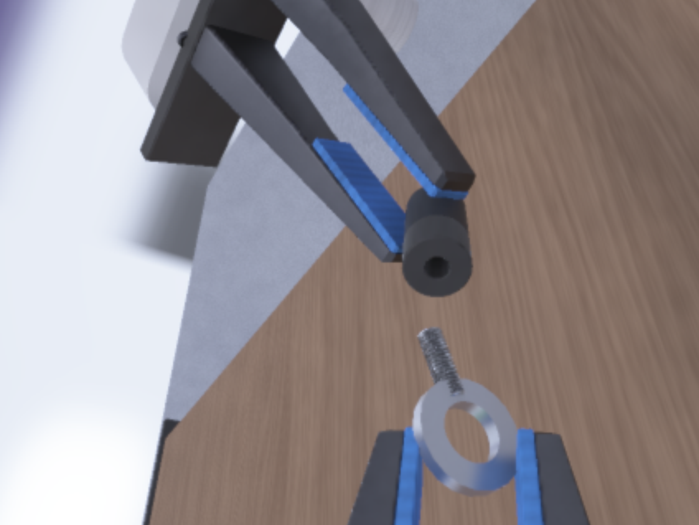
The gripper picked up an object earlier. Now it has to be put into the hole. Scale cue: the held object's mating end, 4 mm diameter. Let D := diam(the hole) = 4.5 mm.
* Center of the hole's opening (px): [437, 268]
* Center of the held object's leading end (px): [429, 332]
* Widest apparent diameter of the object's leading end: 26 px
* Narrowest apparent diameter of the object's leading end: 10 px
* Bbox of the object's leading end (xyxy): [416, 326, 441, 339]
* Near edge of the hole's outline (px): [437, 257]
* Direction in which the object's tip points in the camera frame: [-0.33, -0.80, 0.51]
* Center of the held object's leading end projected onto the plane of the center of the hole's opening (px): [429, 271]
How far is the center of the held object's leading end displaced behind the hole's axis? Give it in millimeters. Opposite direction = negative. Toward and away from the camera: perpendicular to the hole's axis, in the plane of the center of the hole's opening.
0.6
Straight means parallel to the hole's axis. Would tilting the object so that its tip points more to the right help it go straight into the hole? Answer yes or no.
yes
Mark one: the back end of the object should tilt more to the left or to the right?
left
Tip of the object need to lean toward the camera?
No
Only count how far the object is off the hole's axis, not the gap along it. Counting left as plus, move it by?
-1.5 mm
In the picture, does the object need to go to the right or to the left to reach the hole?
It needs to go to the right.
